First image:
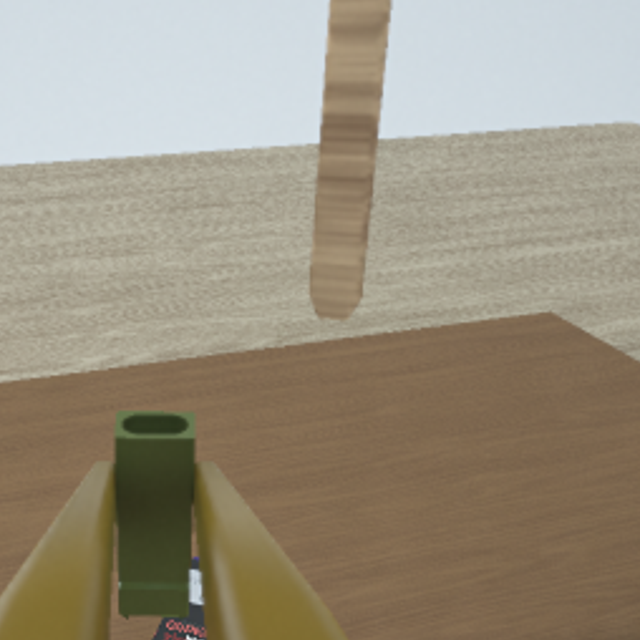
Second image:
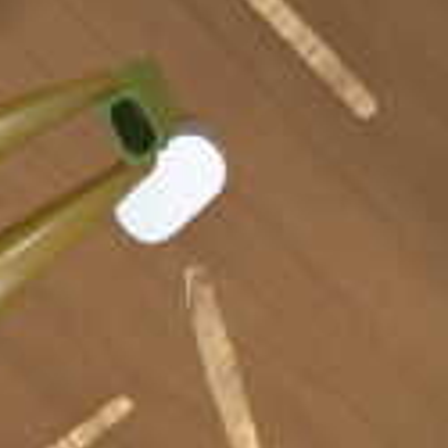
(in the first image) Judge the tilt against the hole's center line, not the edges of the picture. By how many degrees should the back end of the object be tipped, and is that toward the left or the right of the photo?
2°, toward the right.

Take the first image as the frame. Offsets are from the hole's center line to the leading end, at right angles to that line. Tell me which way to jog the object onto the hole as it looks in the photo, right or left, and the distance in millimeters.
Left, 31.3 millimeters

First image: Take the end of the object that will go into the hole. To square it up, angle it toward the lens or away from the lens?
Away from the lens

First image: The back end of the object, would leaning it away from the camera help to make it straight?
No

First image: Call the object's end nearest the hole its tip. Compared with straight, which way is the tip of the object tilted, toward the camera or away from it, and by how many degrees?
Toward the camera, 8°
